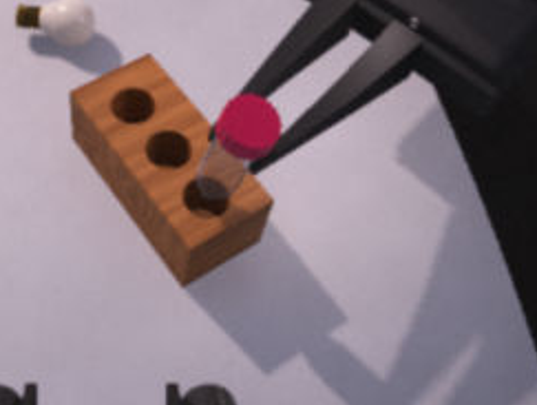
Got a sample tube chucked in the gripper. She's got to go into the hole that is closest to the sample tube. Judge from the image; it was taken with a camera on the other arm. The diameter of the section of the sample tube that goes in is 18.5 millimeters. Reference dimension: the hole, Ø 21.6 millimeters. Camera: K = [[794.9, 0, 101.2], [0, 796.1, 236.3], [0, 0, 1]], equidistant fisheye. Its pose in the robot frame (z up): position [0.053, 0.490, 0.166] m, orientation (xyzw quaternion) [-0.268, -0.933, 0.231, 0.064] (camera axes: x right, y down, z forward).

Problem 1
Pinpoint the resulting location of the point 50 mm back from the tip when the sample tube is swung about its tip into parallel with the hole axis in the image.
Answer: (221, 127)
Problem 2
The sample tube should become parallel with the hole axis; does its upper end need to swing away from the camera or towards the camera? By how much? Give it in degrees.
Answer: Away, 5°
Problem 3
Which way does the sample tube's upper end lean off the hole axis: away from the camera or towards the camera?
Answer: Towards
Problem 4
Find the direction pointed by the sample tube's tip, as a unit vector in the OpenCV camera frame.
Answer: [-0.13, 0.35, 0.93]
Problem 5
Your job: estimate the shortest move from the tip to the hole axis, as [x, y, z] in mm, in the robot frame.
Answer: [1.0, 1.0, 0.0]
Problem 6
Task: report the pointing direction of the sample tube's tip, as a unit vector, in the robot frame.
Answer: [0.05, -0.17, -0.98]
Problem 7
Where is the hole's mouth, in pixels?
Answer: (206, 197)
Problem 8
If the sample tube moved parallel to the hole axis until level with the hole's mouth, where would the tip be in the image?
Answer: (207, 194)
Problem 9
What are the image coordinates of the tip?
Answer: (207, 194)
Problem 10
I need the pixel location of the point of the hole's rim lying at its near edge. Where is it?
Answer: (202, 218)
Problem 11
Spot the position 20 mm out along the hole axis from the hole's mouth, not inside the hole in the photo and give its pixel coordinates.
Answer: (211, 172)
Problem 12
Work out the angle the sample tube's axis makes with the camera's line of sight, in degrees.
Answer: 28°
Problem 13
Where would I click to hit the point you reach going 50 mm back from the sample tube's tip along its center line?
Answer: (239, 141)
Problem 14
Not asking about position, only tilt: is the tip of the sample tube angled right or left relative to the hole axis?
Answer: Left
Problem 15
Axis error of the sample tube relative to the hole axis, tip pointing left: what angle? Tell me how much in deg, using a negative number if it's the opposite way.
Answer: 9
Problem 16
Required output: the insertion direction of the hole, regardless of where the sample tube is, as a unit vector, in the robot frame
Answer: [0.00, 0.00, -1.00]
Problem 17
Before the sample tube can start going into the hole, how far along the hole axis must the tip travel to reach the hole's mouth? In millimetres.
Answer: 0.6 mm
